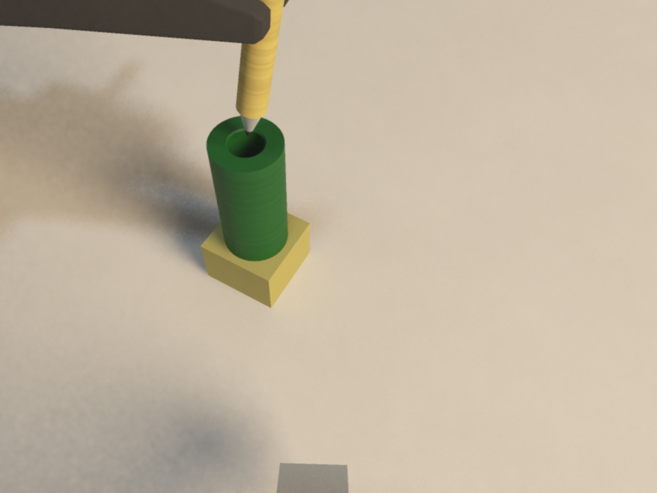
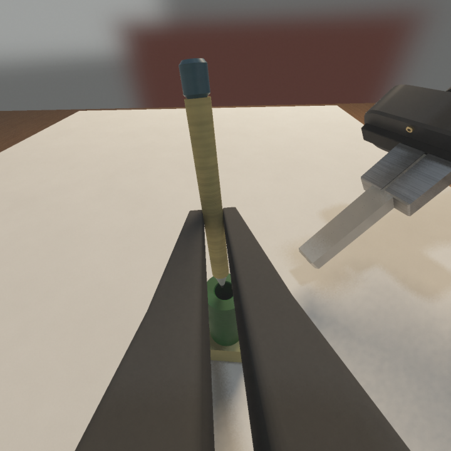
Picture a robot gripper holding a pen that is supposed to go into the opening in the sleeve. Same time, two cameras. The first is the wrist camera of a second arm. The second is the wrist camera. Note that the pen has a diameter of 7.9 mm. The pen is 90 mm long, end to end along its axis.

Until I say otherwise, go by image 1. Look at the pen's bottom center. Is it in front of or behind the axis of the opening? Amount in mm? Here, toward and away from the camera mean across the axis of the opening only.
behind, 0.6 mm

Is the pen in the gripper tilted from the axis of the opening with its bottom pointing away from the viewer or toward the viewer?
away

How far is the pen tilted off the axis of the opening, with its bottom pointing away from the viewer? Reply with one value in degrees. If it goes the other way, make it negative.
2
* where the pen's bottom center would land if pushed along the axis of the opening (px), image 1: (248, 141)
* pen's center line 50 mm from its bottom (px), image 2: (210, 194)
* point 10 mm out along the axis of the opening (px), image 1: (242, 115)

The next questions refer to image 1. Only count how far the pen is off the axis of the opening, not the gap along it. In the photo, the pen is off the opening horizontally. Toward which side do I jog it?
The left side

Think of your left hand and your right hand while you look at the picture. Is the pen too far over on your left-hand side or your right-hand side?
It's too far over on the right-hand side.
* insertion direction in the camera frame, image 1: [-0.04, 0.56, 0.83]
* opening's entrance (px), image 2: (224, 290)
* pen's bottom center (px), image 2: (222, 287)
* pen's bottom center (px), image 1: (248, 135)
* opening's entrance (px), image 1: (245, 142)
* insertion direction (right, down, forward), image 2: [0.02, 0.75, 0.66]
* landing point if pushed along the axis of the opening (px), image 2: (222, 289)

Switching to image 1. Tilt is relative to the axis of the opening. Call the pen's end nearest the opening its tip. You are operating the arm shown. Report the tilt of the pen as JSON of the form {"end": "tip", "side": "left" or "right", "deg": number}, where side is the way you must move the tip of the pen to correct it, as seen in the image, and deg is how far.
{"end": "tip", "side": "right", "deg": 9}
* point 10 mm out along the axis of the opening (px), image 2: (224, 278)
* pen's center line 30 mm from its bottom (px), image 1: (259, 42)

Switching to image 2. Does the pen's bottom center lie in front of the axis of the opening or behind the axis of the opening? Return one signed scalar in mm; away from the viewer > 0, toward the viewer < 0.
0.5

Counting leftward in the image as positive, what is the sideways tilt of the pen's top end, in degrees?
3°
